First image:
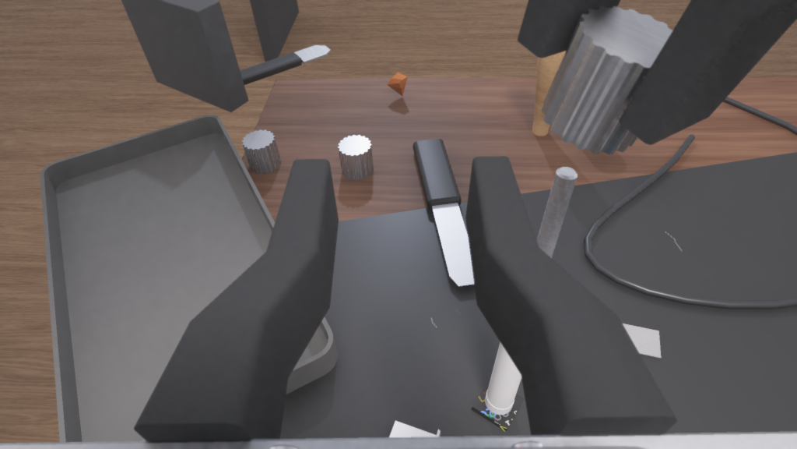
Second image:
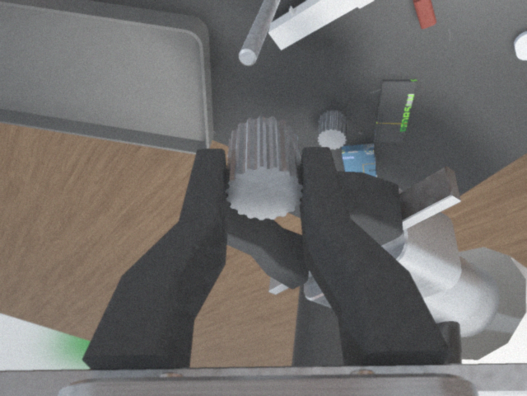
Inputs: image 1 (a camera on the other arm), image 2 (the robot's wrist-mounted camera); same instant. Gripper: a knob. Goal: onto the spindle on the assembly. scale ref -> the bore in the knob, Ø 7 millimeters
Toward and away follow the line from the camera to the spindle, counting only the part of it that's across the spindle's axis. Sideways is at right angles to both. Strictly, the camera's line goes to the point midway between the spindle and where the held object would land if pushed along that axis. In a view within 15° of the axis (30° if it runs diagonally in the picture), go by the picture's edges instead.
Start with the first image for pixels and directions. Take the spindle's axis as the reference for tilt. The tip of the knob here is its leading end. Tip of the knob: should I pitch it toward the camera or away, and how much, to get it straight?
Toward, 6°
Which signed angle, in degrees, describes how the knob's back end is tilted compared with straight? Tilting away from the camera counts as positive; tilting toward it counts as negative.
-6°
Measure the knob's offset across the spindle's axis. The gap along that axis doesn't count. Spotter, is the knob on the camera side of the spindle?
Yes
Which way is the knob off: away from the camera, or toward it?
toward
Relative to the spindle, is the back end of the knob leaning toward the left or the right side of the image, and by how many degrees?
Toward the right side, 10 degrees
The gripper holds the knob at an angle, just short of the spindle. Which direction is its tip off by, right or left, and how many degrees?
Left, 10 degrees
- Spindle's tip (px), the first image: (567, 171)
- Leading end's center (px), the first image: (588, 121)
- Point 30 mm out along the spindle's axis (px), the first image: (593, 82)
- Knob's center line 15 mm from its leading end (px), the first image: (615, 70)
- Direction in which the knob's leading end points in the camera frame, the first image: [-0.14, 0.62, 0.77]
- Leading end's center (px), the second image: (263, 144)
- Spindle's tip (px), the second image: (247, 58)
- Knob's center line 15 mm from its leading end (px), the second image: (264, 175)
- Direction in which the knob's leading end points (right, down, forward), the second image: [-0.01, -0.74, 0.67]
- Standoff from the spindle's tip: 28.4 mm
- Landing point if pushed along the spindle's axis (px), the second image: (277, 98)
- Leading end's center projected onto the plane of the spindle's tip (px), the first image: (561, 208)
